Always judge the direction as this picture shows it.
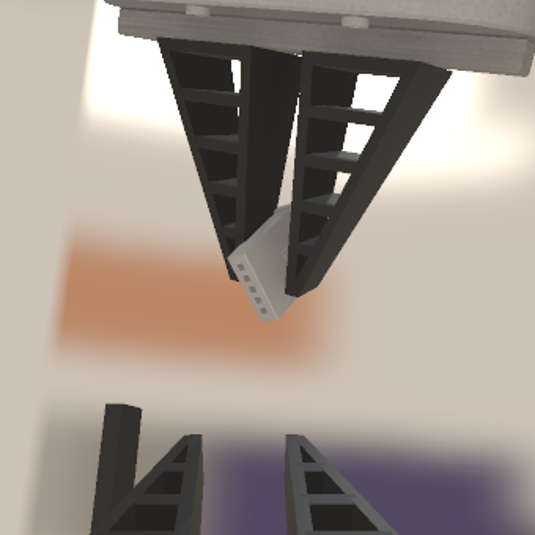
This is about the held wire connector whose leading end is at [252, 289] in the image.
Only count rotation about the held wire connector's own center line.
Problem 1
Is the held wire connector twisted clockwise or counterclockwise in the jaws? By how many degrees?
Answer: 27 degrees counterclockwise
